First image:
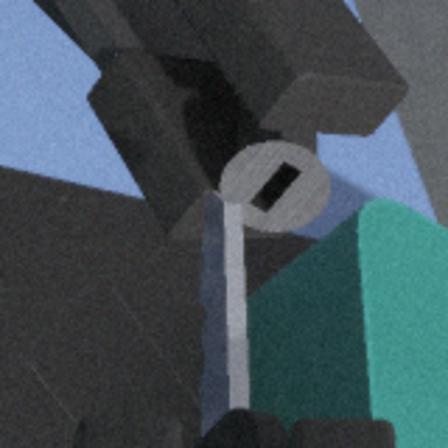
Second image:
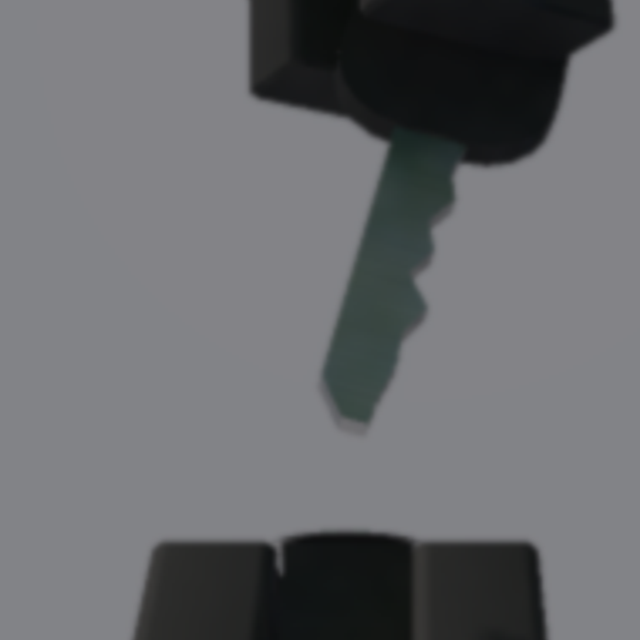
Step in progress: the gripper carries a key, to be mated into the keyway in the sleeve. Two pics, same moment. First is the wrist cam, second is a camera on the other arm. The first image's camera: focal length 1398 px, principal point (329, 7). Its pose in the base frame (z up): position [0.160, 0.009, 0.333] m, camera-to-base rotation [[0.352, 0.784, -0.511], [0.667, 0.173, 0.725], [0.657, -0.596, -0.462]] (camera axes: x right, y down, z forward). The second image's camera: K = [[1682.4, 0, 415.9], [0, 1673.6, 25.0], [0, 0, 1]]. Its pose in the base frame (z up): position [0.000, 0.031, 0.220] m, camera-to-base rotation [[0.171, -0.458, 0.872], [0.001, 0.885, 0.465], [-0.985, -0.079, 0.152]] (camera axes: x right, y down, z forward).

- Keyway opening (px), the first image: (275, 187)
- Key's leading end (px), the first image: (218, 198)
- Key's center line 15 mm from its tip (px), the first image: (221, 318)
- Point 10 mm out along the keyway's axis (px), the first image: (274, 240)
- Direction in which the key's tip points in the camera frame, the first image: [-0.08, -0.71, 0.70]
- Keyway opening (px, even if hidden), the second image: (348, 551)
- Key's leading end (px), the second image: (353, 427)
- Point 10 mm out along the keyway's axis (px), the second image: (350, 421)
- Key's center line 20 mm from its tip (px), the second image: (411, 214)
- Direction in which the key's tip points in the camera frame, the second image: [-0.22, 0.72, -0.66]
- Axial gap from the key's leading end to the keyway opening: 7 mm
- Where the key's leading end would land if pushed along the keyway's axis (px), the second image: (351, 529)
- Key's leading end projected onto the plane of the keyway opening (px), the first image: (221, 160)
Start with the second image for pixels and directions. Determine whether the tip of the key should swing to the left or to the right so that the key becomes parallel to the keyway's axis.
Right
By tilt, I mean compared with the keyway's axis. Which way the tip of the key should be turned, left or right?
It should be turned to the right.
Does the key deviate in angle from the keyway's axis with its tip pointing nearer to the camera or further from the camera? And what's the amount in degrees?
12.5° nearer
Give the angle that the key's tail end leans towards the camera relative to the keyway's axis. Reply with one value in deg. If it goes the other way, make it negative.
-12.5
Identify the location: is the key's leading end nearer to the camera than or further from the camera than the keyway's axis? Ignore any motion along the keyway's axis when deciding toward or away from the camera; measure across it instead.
Nearer
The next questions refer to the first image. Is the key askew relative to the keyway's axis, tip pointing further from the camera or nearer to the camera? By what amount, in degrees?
17.5° nearer
